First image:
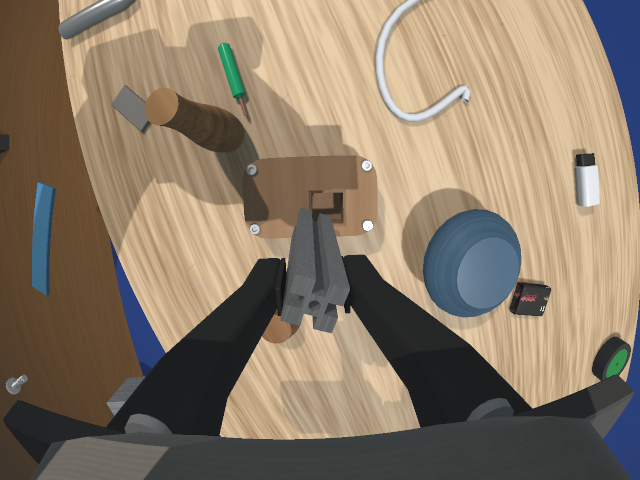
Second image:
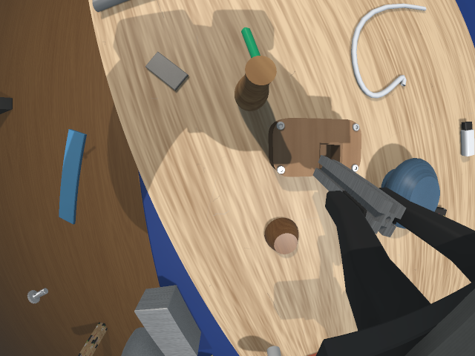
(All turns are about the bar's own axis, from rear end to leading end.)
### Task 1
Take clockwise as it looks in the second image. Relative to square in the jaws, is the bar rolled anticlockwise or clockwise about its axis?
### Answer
clockwise
